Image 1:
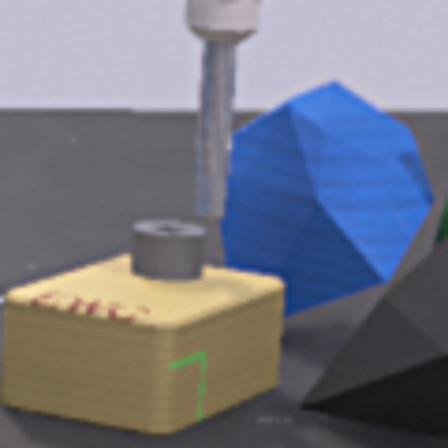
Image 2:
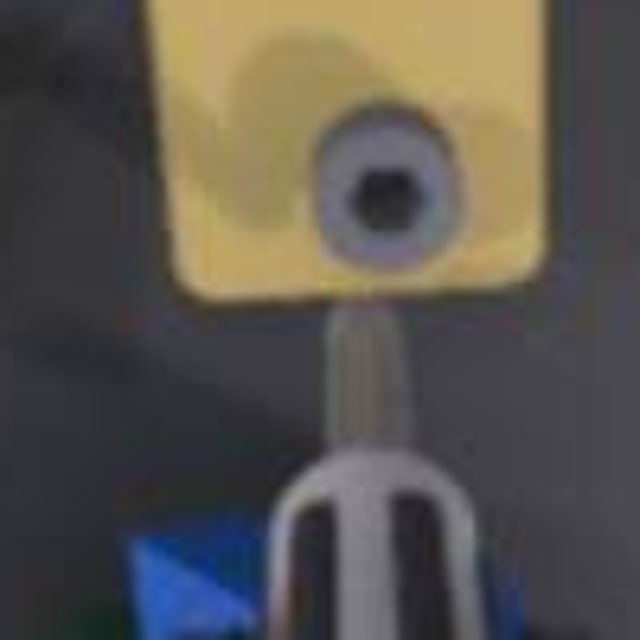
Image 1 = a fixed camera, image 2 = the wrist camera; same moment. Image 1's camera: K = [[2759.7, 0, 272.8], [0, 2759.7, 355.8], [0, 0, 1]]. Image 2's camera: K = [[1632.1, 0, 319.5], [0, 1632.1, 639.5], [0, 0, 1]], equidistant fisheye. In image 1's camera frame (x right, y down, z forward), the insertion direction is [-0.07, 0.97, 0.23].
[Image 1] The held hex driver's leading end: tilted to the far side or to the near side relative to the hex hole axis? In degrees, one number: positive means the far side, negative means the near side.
0
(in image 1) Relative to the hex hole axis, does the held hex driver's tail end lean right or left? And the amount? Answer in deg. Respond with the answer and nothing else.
0°
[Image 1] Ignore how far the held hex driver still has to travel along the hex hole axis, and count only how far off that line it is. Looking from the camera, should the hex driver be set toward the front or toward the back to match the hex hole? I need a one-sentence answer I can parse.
It should be set toward the front.
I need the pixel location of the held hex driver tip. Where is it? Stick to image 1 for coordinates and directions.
[208, 216]
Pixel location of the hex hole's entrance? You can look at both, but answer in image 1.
[169, 228]
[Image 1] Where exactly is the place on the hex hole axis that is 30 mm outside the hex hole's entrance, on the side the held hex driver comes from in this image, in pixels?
[178, 95]
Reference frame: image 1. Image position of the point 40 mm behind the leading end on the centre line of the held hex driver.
[220, 40]
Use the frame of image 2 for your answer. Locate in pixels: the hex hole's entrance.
[388, 202]
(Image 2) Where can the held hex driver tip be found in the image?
[362, 321]
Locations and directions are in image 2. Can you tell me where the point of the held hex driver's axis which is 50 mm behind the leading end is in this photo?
[375, 582]
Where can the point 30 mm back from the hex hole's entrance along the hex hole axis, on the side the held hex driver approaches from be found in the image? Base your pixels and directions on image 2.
[400, 321]
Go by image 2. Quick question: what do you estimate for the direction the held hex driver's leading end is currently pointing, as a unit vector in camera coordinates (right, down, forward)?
[0.00, -0.58, 0.81]
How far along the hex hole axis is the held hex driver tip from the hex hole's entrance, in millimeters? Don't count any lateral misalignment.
1.6 mm
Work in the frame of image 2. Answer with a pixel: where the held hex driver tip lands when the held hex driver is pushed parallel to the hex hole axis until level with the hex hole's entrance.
[362, 315]
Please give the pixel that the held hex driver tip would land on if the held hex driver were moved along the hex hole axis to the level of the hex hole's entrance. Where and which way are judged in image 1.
[208, 223]
